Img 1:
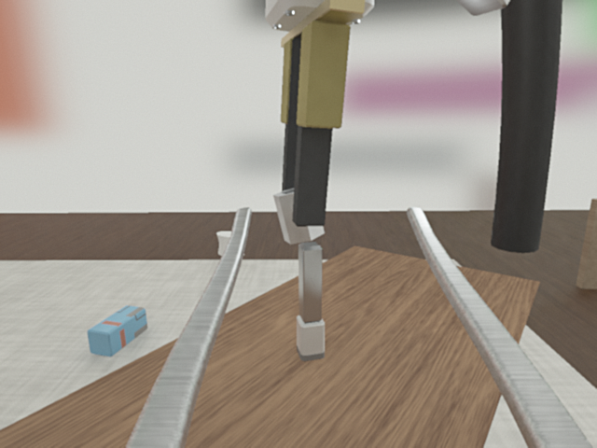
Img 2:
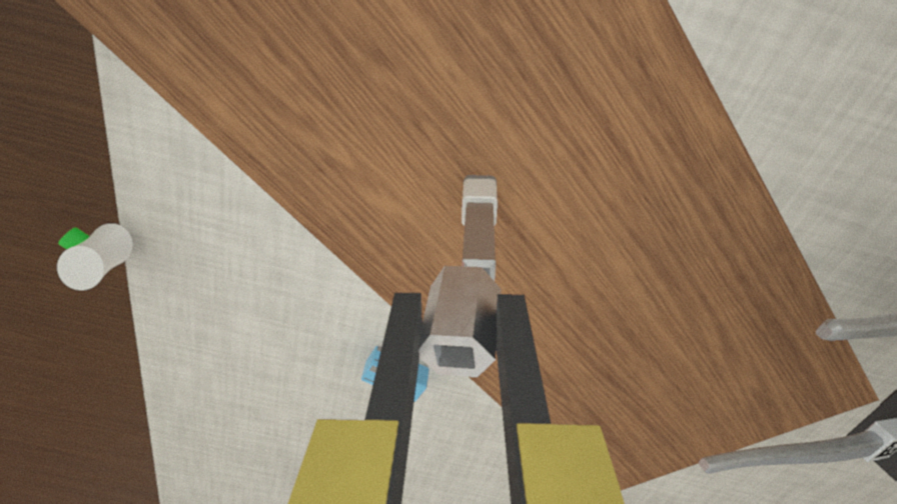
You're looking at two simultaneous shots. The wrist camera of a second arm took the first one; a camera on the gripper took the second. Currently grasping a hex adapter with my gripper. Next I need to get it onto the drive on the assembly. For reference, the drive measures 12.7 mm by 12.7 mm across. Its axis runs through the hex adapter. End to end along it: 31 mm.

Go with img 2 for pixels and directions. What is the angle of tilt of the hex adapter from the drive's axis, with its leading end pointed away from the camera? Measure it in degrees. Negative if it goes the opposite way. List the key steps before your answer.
Leading end at (465, 287)
30 mm back along its center line: (455, 355)
If it were straight, that would be at (462, 342)
The difference has a component of 14.3 px farther from the camera
At about 2.25 px/mm, that's 14.3 / 2.25 = 6.4 mm
Its tail end leans asin(6.4 / 30) = 12° that way, so its leading end points closer to the camera
Final answer: -12

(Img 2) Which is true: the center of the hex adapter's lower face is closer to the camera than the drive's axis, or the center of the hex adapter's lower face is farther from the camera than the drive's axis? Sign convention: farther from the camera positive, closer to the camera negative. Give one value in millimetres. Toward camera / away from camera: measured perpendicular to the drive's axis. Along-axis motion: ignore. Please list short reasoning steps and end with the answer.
Img 2: leading end at (465, 287), drive at (478, 276)
Img 1: leading end at (304, 237), drive at (310, 244)
Let g be the gap along the axis, d the offset away from img 2's camera, and s the offset to the right in img 2
s ≈ -4.6 mm
In img 2 it looks 4.0 mm out along the axis: 0.58 g + 0.82 d + 0.02 s = 4.0
In img 1 it looks 4.5 mm out along the axis: 0.95 g - 0.08 d - 0.29 s = 4.5
Solving: g = 3.5 mm, d = 2.5 mm
Final answer: 2.5

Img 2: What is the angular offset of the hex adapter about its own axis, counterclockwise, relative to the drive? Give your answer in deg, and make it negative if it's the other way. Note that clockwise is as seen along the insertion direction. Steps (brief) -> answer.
Across its leading end, its midline runs from (433, 285) to (499, 288)
Matched to the drive, that would run from (432, 284) to (499, 290)
So it's rolled about 5° counterclockwise
Final answer: 5

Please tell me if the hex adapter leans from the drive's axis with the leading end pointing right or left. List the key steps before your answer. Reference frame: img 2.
Leading end at (465, 287)
30 mm back along its center line: (455, 355)
If it were straight, that would be at (462, 342)
The difference has a component of 7.4 px left
At about 3.07 px/mm, that's 7.4 / 3.07 = 2.4 mm
Its tail end leans asin(2.4 / 30) = 5° that way, so its leading end points right
Final answer: Right
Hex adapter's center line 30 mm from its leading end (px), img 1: (293, 191)
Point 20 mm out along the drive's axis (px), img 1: (310, 213)
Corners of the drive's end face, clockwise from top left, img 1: (300, 242), (315, 241), (320, 245), (304, 247)
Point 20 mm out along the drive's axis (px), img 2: (477, 310)
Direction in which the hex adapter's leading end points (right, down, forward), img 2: [0.14, -0.70, 0.70]
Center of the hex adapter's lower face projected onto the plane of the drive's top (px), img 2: (465, 281)
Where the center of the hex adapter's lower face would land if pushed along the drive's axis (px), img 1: (304, 242)

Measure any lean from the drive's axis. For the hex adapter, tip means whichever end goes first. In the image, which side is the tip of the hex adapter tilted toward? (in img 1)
Right
